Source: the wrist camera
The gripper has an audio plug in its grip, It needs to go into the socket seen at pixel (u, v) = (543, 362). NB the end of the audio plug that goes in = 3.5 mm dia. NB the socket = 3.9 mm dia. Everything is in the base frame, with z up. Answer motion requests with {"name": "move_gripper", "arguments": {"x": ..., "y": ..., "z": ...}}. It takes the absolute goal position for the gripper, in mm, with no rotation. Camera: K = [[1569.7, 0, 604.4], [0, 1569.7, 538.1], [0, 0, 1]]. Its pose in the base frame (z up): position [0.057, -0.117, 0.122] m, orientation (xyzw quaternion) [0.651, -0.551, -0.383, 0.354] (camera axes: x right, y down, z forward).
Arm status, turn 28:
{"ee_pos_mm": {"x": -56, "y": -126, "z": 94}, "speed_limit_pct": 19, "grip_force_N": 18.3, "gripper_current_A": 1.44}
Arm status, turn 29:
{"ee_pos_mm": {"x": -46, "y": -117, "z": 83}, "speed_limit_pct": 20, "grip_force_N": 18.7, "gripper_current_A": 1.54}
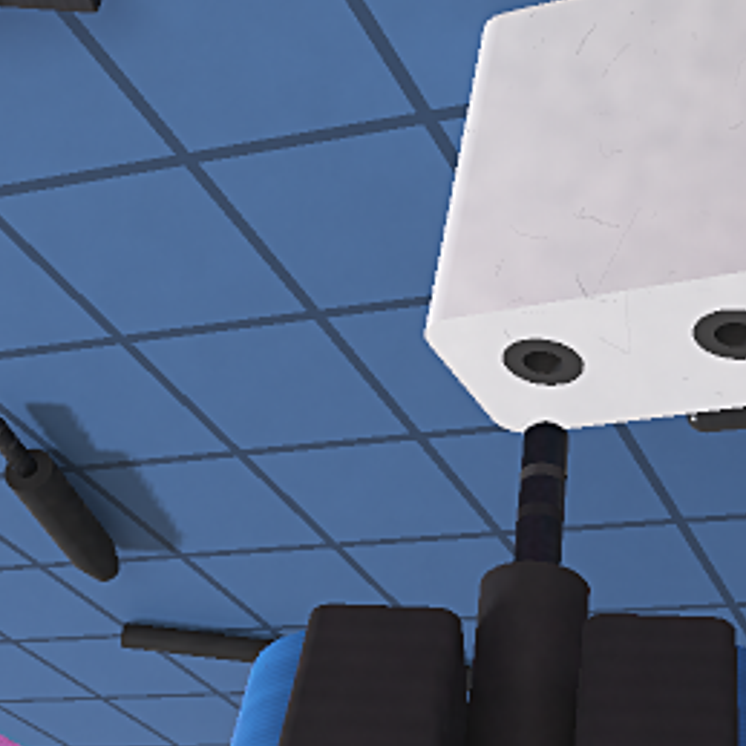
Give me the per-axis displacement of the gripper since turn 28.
{"x": 10, "y": 9, "z": -11}
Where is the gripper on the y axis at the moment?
-117 mm
